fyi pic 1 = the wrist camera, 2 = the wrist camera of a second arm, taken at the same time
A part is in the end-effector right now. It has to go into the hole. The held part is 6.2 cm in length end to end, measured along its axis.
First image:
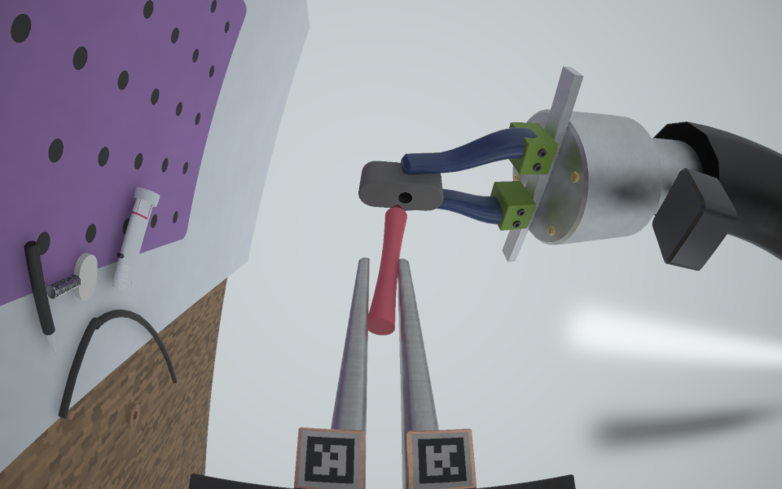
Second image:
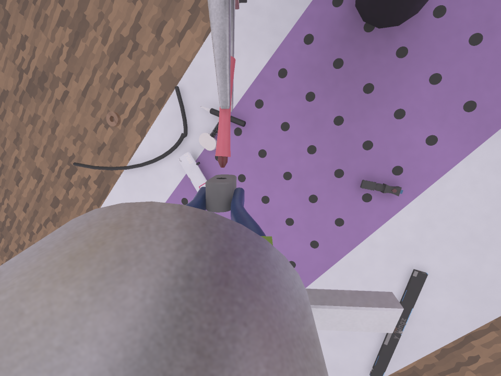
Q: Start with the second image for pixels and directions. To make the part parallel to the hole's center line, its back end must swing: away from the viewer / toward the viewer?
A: Toward

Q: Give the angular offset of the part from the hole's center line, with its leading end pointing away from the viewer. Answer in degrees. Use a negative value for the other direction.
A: -3.2
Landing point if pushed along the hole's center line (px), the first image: x=397, y=197
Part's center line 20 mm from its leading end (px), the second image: x=224, y=134
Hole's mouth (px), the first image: x=405, y=197
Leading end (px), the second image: x=222, y=167
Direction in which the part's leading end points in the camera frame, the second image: [-0.06, 0.99, 0.12]
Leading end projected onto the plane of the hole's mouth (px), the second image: x=222, y=177

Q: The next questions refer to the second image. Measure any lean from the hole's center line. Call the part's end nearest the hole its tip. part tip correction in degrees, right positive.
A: 2.9

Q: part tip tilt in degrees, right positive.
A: -2.9
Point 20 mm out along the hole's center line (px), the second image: x=221, y=144

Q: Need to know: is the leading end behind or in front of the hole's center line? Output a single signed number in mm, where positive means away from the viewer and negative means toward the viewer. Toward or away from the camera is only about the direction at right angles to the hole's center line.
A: 3.2

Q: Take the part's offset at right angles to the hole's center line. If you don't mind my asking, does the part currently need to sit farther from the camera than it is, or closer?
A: closer
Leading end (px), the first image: x=397, y=206
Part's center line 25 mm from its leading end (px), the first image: x=391, y=246
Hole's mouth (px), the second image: x=221, y=178
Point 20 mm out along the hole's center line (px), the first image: x=404, y=229
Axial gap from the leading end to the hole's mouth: 6.2 mm

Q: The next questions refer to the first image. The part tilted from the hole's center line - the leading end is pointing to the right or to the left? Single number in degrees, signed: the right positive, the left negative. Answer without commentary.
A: 3.5

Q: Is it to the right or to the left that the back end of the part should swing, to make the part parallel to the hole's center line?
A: Right
